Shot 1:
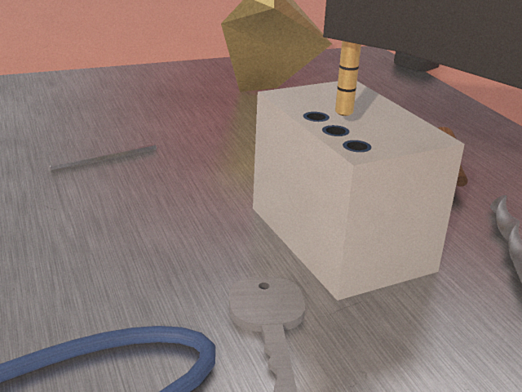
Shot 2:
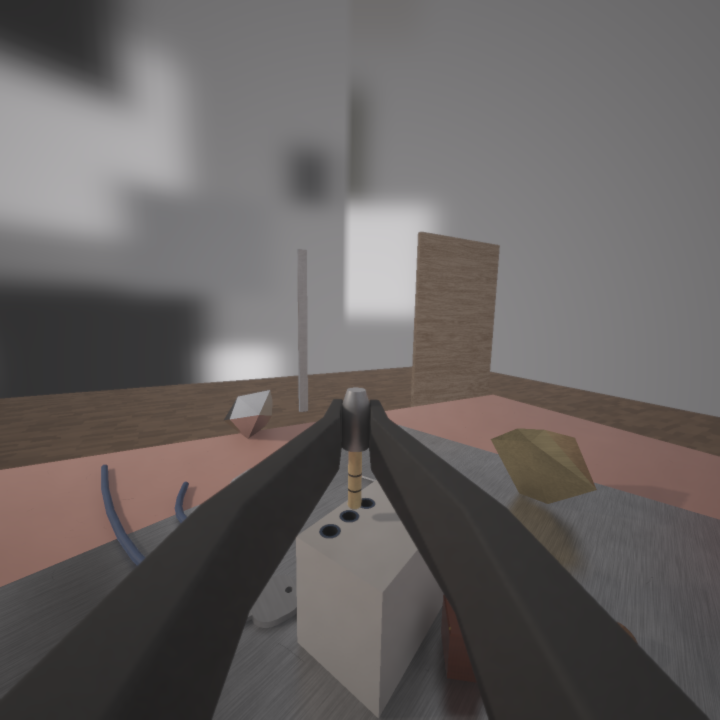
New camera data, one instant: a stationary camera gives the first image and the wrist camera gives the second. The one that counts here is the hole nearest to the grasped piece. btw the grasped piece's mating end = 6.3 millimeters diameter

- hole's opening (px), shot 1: [335, 130]
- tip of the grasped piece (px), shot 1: [343, 113]
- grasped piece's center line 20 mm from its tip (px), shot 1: [350, 57]
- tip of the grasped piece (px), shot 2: [354, 506]
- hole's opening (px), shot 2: [349, 516]
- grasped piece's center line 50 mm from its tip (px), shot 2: [356, 403]
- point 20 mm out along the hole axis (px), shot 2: [349, 477]
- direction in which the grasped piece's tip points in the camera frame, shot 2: [-0.02, 0.99, 0.14]
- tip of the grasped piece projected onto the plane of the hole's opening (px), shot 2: [354, 518]
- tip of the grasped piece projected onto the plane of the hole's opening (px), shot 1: [342, 129]

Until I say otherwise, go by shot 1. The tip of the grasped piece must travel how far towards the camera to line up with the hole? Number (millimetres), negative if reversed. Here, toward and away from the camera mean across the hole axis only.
1.8

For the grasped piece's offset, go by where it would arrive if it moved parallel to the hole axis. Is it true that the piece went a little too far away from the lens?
Yes

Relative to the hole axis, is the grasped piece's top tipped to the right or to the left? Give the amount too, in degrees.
0°

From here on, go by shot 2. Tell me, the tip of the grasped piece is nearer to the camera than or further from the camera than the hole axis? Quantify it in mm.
nearer, 1.6 mm
